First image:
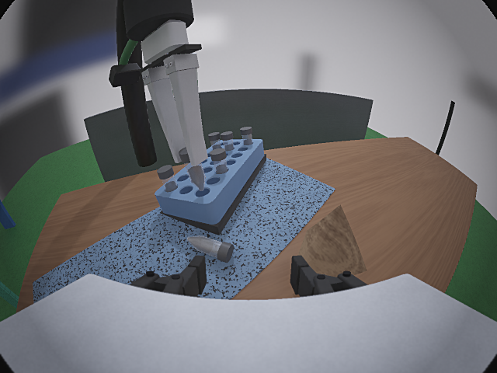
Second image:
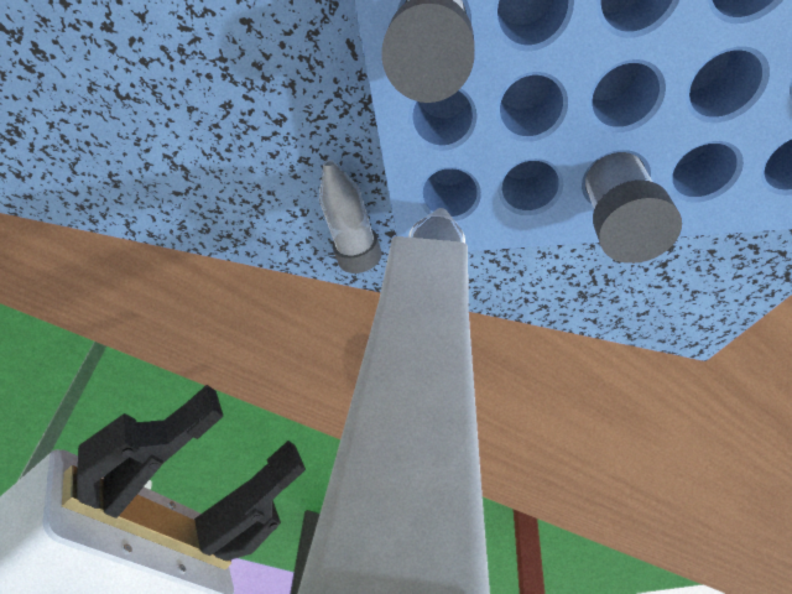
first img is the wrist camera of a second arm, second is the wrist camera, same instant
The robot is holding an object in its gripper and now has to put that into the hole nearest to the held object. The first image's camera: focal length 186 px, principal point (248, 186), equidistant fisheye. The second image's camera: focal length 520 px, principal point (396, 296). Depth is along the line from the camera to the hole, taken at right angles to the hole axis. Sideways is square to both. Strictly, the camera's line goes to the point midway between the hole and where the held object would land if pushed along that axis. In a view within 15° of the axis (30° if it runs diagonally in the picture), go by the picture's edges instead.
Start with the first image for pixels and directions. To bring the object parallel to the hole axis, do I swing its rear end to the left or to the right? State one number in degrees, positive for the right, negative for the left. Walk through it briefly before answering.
Tip at (202, 190)
30 mm back along its center line: (195, 171)
If it were straight, that would be at (196, 170)
The difference has a component of 0.9 px to the left
At about 0.77 px/mm, that's 0.9 / 0.77 = 1.2 mm
Its rear end leans asin(1.2 / 30) = 2° that way, so its tip points to the right
So: 2
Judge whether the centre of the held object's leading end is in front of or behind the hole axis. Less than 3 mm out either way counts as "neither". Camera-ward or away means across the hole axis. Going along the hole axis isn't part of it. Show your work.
The first image: tip at (202, 190), hole at (202, 191)
The second image: tip at (441, 213), hole at (449, 195)
Let g be the gap along the axis, d the offset away from the first image's camera, and s the offset to the right in the first image
s ≈ 1.0 mm
In the first image it looks 1.9 mm out along the axis: 0.86 g + 0.51 d = 1.9
In the second image it looks 7.1 mm out along the axis: 0.49 g - 0.66 d + 0.57 s = 7.1
Solving: g = 5.6 mm, d = -5.7 mm
So: In front
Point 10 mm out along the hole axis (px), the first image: (200, 185)
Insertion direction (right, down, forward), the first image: [0.13, 0.83, 0.54]
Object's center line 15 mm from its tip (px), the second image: (437, 235)
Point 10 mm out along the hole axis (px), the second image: (449, 208)
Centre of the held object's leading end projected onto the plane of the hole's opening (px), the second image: (441, 206)
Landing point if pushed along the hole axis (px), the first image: (203, 193)
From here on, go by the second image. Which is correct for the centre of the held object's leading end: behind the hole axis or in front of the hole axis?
Behind
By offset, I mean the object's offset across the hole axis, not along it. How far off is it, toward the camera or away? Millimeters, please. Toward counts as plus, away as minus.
-5.0 mm
